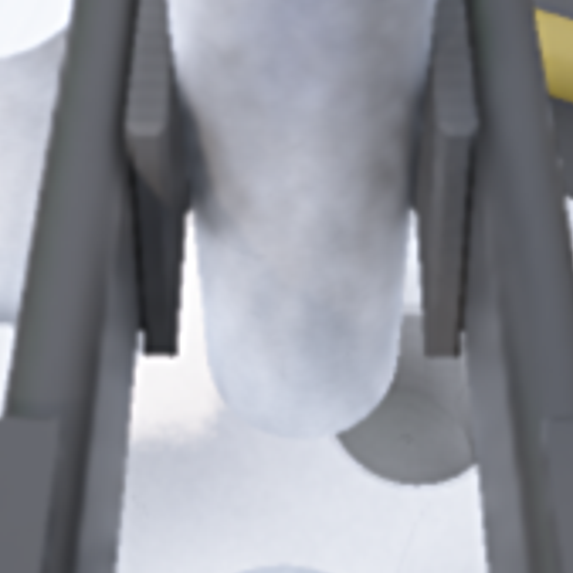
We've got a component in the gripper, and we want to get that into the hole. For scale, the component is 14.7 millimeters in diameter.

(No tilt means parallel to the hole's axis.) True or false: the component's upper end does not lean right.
true
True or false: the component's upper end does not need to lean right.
false
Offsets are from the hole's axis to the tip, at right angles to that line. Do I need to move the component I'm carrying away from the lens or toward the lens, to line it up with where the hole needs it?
I need to move it away from the lens.
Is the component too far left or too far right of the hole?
left
